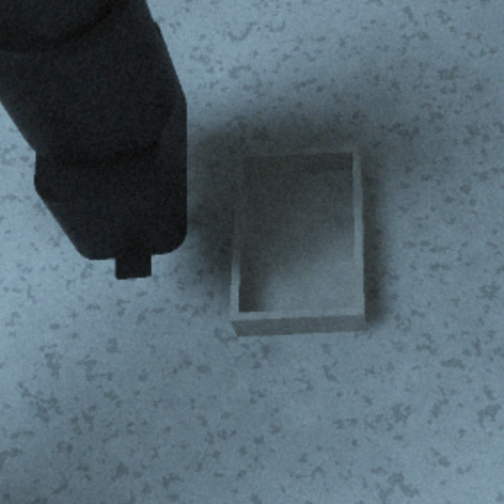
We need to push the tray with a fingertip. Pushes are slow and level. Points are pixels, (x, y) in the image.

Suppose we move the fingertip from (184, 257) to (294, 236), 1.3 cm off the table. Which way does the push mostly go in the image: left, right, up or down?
right

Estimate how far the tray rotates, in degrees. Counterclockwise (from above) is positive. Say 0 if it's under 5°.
0
